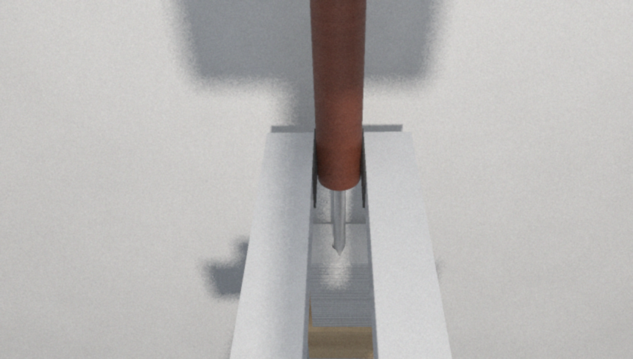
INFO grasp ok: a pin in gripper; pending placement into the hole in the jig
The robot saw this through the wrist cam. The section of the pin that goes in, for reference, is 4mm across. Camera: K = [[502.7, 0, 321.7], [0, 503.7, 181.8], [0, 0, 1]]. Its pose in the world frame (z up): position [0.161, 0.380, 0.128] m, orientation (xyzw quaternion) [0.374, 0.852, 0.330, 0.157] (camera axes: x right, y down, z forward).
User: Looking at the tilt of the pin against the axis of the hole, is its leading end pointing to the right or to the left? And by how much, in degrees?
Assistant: 0 degrees
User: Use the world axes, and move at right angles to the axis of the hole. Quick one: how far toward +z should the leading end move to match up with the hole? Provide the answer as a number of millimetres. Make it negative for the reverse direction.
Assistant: -4.8
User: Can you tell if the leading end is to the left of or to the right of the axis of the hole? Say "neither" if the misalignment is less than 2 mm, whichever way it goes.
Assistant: neither
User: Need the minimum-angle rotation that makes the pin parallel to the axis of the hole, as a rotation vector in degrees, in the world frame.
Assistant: [0, 0, 0]
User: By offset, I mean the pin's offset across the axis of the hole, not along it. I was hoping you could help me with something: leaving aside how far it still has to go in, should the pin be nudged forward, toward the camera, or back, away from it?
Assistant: back
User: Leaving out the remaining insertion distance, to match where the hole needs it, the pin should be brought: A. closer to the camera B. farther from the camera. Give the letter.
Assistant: B
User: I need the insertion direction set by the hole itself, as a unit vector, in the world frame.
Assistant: [0.72, 0.69, 0.00]
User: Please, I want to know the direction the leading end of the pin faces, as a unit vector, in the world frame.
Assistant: [0.72, 0.69, 0.00]
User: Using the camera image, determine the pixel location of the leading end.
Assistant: (339, 255)
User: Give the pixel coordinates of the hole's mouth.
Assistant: (338, 245)
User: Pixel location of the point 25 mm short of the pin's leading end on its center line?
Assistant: (339, 205)
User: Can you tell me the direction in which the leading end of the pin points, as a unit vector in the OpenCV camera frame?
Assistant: [0.03, 0.73, 0.68]
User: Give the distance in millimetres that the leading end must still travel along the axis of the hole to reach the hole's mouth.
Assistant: 0.1 mm
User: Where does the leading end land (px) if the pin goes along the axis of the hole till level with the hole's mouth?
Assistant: (339, 255)
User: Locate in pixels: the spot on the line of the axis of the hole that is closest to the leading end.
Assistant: (338, 244)
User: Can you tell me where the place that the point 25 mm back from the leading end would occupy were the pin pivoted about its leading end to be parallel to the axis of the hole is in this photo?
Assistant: (339, 205)
